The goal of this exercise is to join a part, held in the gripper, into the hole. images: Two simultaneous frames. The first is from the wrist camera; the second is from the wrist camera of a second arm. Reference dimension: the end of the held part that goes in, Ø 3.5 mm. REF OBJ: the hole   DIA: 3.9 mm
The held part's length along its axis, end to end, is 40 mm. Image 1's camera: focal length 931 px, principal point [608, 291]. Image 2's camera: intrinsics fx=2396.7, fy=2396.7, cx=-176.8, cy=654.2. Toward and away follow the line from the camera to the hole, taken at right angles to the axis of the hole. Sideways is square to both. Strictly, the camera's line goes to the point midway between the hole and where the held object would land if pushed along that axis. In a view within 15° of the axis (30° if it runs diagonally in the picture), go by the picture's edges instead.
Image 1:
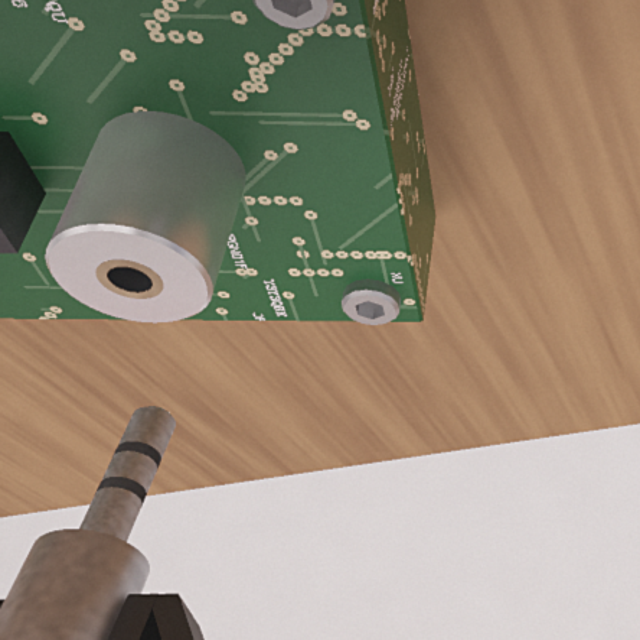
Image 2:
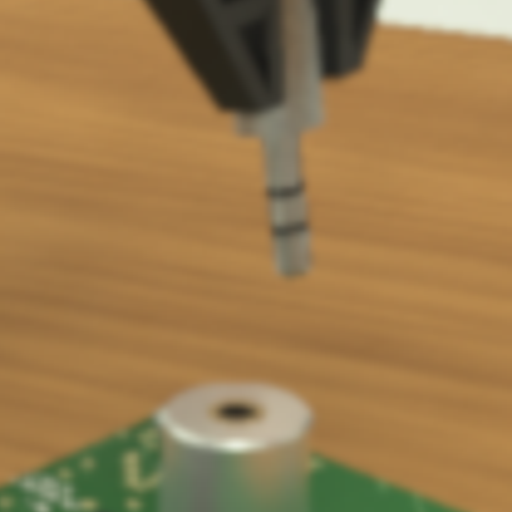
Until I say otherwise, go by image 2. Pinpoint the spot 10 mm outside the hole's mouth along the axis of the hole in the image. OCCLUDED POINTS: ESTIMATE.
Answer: [240, 316]
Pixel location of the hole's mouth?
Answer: [236, 412]
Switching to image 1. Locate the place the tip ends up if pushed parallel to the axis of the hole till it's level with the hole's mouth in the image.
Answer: [194, 292]
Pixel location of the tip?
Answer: [156, 415]
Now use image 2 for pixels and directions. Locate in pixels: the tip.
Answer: [294, 273]
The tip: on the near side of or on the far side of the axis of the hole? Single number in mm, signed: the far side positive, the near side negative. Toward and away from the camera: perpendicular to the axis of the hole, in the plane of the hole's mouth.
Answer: 2.8
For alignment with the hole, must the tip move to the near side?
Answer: yes
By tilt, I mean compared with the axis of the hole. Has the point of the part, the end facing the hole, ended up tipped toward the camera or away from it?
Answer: Toward the camera
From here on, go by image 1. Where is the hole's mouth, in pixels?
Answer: [130, 279]
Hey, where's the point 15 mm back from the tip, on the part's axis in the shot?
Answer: [86, 572]
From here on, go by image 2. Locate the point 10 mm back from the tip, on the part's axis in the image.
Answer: [283, 169]
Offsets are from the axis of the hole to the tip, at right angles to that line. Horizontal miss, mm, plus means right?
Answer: 4.9 mm
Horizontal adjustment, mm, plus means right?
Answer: -4.9 mm
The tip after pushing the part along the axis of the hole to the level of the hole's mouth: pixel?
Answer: [288, 401]
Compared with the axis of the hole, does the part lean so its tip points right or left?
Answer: right
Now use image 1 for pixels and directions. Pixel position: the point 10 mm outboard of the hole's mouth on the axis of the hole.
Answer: [96, 370]
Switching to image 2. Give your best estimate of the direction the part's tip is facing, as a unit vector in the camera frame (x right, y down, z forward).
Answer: [0.18, 0.90, 0.40]
